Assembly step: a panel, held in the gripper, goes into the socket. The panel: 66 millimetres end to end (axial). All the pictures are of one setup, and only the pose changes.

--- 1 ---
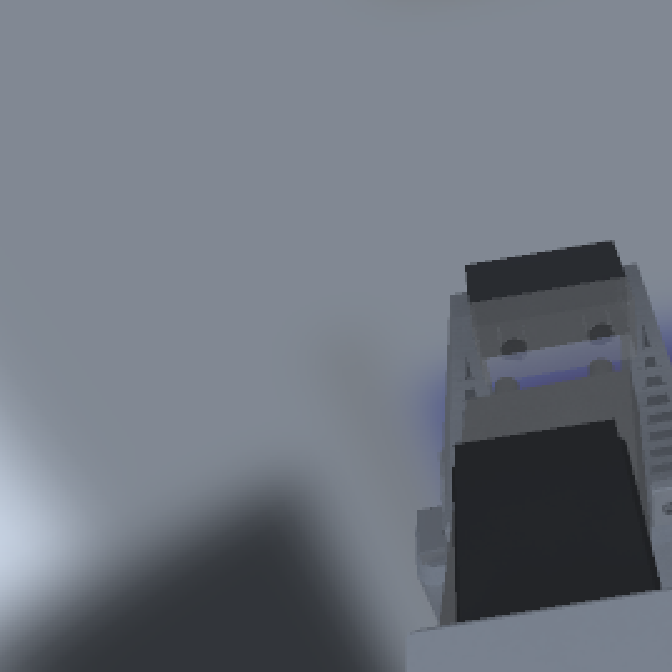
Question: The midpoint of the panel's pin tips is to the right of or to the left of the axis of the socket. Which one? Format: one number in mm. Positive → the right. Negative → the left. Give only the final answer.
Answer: -2.3
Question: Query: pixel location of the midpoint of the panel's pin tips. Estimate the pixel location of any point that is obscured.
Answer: [553, 375]
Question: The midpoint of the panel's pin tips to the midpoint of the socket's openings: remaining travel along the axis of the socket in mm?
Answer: 16.6 mm

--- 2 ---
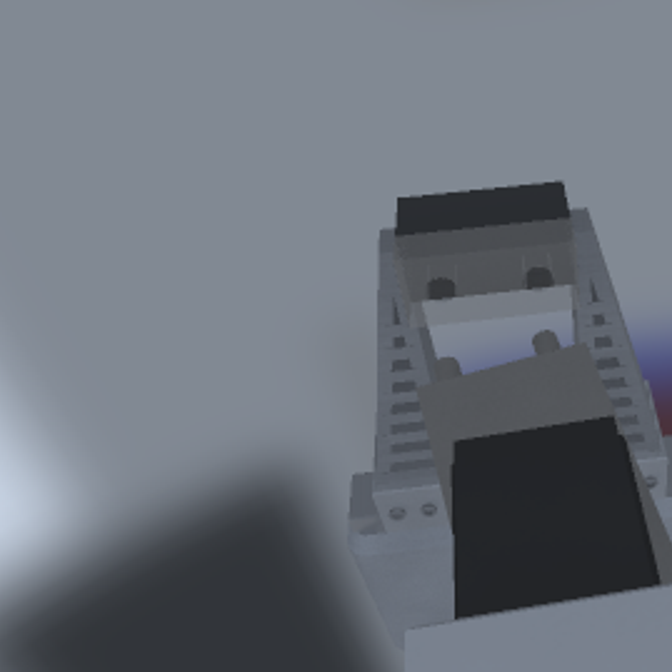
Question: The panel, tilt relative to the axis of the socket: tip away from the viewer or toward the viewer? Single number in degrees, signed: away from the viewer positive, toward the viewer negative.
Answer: -9
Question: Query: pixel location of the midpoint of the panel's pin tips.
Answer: [494, 350]
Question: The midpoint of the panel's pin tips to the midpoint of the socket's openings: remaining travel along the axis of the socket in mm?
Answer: 13.6 mm

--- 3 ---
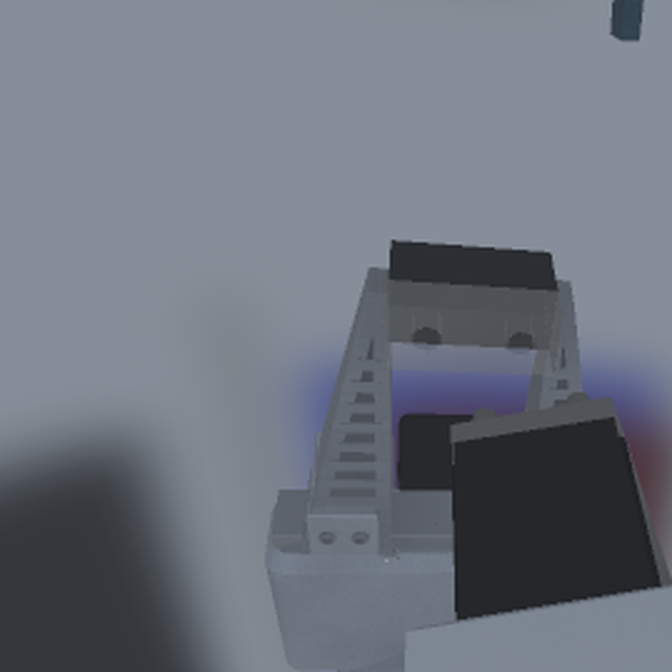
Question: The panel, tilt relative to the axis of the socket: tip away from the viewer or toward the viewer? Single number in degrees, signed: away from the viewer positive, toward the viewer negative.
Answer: 9
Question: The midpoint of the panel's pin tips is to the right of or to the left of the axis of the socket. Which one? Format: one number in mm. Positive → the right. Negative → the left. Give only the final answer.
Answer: 10.0
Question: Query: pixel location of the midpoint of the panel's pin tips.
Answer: [531, 408]
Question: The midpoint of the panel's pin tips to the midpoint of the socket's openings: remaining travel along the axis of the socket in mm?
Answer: 11.3 mm
